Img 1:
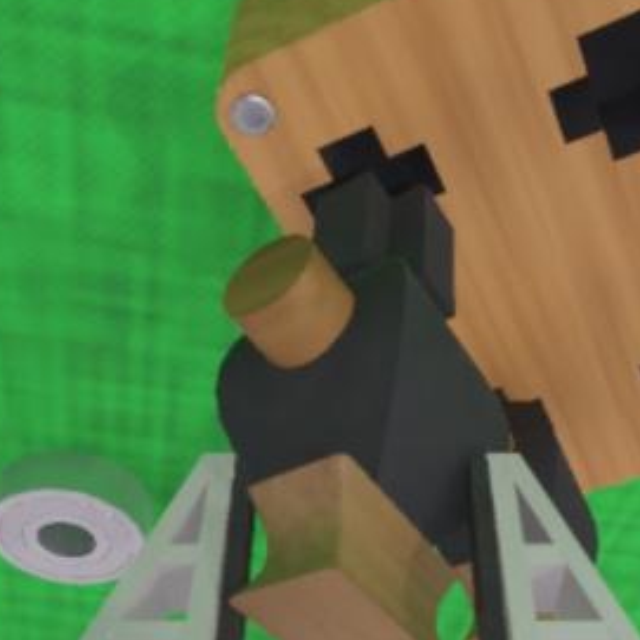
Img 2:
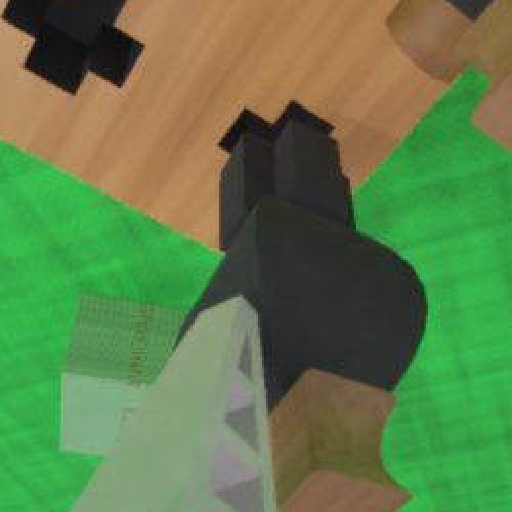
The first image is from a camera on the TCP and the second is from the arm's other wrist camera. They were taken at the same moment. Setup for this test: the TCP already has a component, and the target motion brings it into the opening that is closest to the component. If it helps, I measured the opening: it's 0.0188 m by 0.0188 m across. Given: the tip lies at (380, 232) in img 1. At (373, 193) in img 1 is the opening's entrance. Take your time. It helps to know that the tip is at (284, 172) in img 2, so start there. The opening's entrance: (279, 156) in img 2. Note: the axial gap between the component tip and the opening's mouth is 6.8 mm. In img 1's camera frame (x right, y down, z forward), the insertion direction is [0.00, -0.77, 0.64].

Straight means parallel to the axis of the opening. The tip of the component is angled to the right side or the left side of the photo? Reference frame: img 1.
It is angled to the right side.

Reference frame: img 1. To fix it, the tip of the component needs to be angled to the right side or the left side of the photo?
It needs to be angled to the left side.

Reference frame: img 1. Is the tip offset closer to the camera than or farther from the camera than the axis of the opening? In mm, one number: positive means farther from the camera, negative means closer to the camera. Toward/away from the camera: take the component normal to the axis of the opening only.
1.6

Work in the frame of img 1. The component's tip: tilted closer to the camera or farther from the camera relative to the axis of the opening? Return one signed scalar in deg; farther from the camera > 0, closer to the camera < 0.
-1.3

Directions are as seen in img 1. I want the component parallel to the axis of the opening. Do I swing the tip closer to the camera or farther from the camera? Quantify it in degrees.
Farther, 1.3 degrees

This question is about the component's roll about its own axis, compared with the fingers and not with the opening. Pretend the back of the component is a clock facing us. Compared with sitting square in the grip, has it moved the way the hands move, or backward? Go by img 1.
It has moved backward, 31.6°.

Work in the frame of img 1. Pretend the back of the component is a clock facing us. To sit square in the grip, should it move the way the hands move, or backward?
It should move the way the hands move, 31.6°.

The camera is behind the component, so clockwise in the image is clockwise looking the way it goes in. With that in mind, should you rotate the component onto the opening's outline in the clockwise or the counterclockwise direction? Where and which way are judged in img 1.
Rotate it in the clockwise direction.

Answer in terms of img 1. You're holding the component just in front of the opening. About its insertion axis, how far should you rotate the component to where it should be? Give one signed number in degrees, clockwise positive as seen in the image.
+6.5°

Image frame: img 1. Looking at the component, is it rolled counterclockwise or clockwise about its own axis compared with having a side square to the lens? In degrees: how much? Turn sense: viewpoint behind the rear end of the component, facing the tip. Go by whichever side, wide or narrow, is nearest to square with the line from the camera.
Counterclockwise, 34.1 degrees
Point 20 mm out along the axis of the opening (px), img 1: (374, 284)
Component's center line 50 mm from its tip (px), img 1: (359, 528)
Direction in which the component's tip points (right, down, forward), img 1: [0.06, -0.78, 0.62]
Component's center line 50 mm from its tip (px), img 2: (302, 433)
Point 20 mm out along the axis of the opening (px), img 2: (278, 235)
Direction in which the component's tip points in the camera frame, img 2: [-0.05, -0.79, 0.61]
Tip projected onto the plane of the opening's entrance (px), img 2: (285, 147)
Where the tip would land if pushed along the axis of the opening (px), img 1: (379, 203)

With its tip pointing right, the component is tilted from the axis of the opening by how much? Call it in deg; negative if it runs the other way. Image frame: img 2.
-2.9

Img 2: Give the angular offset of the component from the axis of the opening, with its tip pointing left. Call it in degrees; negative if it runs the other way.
2.9
